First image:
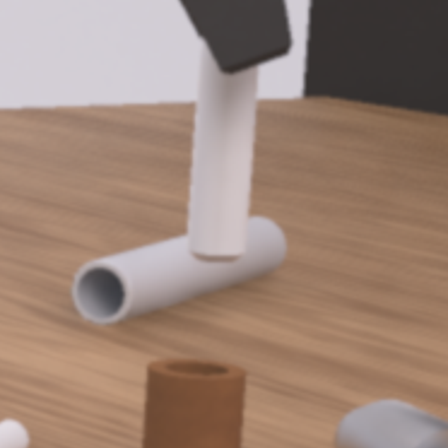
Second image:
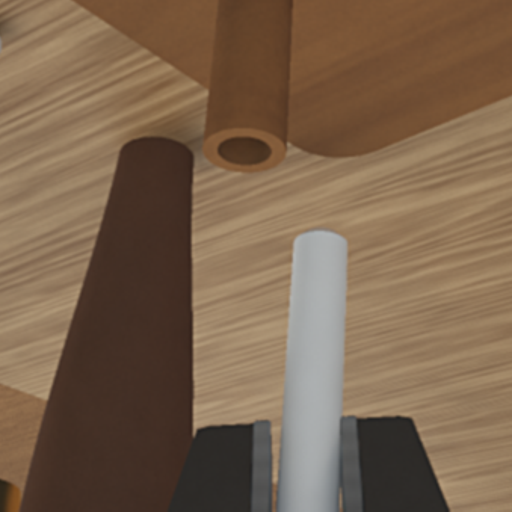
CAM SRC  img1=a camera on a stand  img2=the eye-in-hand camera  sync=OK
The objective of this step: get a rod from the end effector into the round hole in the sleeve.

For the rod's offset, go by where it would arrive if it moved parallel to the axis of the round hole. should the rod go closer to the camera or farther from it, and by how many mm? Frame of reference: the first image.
closer to the camera, 10 mm
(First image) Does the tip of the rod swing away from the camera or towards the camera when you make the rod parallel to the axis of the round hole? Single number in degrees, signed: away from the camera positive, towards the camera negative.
-2
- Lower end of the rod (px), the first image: (215, 259)
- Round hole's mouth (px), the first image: (196, 368)
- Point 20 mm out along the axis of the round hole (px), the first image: (209, 183)
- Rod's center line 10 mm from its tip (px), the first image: (221, 168)
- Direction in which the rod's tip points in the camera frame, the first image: [-0.01, 0.98, 0.22]
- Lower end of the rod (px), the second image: (321, 235)
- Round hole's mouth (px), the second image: (244, 151)
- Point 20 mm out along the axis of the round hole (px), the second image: (232, 309)
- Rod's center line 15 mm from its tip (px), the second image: (314, 364)
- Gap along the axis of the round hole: 10 mm
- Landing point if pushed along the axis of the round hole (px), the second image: (322, 158)
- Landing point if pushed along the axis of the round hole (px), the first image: (208, 352)
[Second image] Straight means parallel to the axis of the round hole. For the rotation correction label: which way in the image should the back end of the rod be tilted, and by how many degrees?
Right, 2°
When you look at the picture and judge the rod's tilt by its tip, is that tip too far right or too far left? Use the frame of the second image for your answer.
The tip is too far right.
